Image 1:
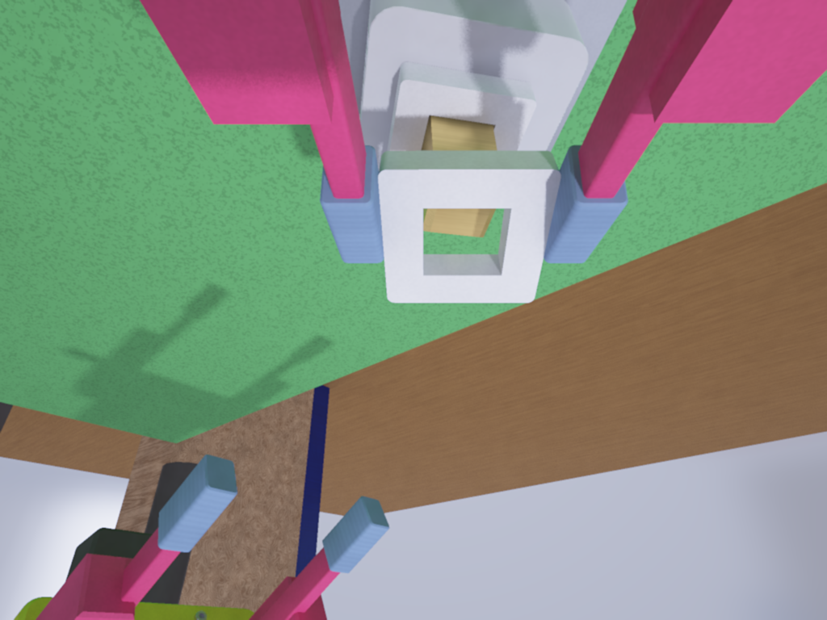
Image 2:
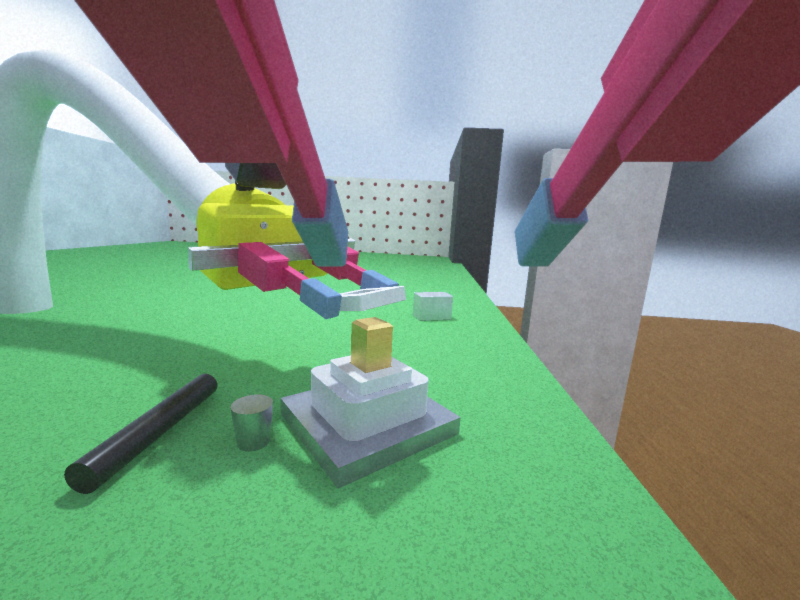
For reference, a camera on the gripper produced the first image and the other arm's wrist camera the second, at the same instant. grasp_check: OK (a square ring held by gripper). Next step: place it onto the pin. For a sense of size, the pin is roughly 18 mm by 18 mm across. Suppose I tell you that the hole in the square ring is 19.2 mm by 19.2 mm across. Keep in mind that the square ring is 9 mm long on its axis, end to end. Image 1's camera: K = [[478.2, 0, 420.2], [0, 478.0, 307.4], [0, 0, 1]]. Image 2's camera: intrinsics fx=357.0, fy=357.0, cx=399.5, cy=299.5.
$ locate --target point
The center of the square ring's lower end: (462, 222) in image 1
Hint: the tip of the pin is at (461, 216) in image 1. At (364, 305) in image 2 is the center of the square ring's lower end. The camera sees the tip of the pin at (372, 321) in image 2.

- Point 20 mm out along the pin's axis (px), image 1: (467, 277)
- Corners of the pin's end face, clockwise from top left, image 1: (441, 194), (495, 200), (479, 237), (430, 231)
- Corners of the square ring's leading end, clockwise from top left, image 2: (320, 311), (366, 301), (407, 299), (361, 311)
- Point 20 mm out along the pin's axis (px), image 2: (373, 288)
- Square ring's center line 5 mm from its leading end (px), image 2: (362, 297)
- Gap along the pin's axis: 0.83 cm
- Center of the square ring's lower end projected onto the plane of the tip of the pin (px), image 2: (363, 318)
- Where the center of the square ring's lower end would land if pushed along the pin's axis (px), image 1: (460, 198)
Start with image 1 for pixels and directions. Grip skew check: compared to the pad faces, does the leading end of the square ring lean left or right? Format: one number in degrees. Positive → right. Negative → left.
0
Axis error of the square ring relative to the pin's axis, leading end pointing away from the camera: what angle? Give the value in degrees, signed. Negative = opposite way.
12
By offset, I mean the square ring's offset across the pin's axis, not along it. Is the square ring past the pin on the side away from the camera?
No
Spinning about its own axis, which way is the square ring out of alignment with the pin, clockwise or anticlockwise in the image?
It's out anticlockwise.
